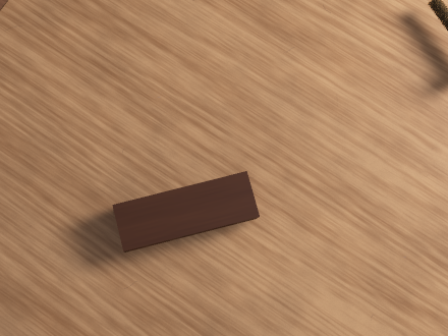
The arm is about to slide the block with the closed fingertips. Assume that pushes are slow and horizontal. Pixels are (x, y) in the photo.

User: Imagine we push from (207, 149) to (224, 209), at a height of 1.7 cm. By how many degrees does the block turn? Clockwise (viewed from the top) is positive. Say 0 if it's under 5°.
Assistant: 30
